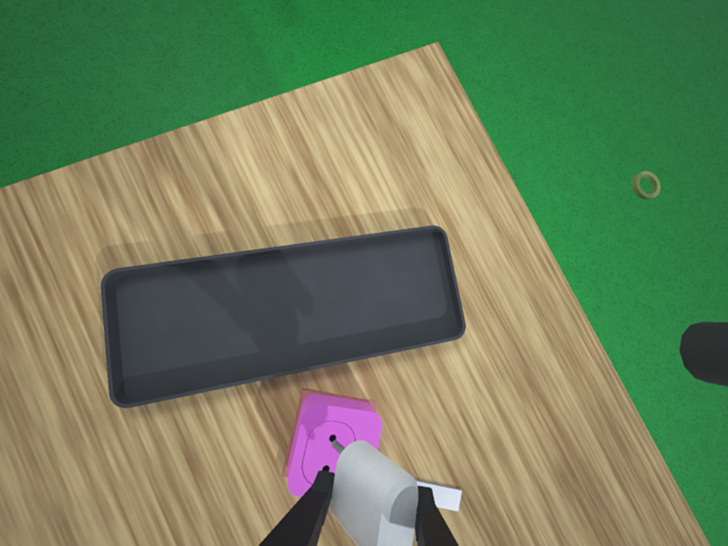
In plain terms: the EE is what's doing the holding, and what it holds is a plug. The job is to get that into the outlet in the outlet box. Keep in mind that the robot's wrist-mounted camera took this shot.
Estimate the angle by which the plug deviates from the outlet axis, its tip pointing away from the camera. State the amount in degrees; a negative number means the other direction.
-14
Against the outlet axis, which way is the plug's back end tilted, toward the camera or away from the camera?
away
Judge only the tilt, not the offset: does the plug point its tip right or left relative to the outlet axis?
left
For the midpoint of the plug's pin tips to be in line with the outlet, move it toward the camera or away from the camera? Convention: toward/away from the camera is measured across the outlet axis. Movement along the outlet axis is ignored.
away
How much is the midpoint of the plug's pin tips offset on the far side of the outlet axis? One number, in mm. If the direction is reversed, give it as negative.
-4
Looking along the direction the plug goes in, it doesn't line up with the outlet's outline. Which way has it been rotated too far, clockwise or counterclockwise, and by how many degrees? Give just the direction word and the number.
counterclockwise 6
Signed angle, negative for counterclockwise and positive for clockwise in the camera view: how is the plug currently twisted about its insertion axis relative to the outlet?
-6°
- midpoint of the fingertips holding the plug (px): (373, 489)
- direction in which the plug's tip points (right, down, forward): [-0.64, -0.04, 0.76]
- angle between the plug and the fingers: 45°
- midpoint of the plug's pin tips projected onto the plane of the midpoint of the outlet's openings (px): (328, 447)
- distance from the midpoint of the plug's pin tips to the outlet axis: 4 mm
